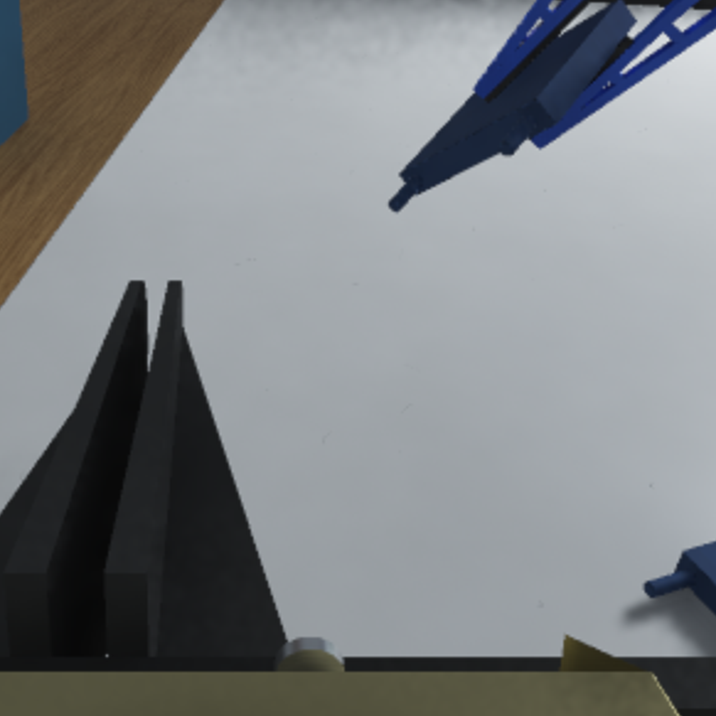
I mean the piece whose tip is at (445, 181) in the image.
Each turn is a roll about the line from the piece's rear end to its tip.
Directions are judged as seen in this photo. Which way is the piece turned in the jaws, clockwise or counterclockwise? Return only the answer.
Clockwise
